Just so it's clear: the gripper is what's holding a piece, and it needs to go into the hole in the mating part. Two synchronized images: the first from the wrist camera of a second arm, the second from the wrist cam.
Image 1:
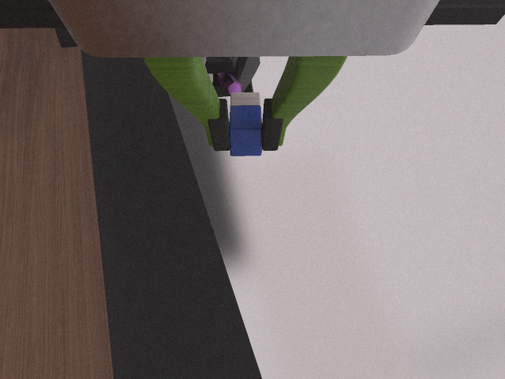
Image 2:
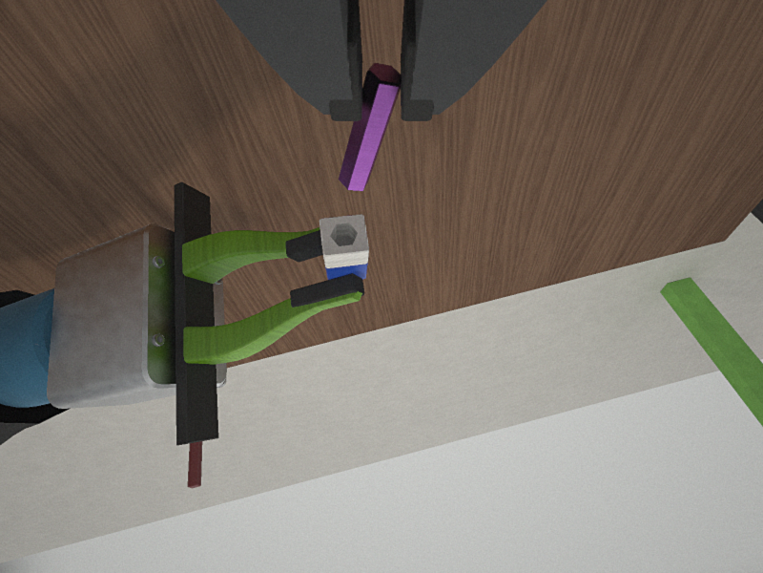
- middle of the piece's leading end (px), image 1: (234, 89)
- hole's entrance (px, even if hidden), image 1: (245, 105)
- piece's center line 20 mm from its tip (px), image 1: (227, 81)
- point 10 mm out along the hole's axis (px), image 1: (245, 95)
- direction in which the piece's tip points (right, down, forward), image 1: [0.24, 0.46, -0.85]
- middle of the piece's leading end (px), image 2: (352, 181)
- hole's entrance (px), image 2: (344, 234)
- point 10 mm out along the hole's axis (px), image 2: (343, 221)
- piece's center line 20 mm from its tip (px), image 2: (371, 122)
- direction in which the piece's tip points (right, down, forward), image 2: [-0.28, 0.53, 0.80]
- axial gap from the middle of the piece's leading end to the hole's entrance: 22.4 mm
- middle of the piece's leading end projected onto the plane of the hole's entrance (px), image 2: (352, 217)
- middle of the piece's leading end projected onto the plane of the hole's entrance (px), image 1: (233, 112)
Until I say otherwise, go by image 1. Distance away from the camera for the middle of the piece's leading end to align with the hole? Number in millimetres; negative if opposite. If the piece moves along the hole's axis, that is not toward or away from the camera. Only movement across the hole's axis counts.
-3.8
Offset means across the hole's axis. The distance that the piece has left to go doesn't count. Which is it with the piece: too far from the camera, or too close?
Too far from the camera, 3.8 mm.
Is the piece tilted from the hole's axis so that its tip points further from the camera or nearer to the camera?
nearer
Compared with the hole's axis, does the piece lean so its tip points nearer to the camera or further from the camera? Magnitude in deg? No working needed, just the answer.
nearer, 15°
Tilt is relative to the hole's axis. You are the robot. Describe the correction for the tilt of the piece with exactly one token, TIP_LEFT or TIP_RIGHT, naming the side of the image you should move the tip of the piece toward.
TIP_LEFT
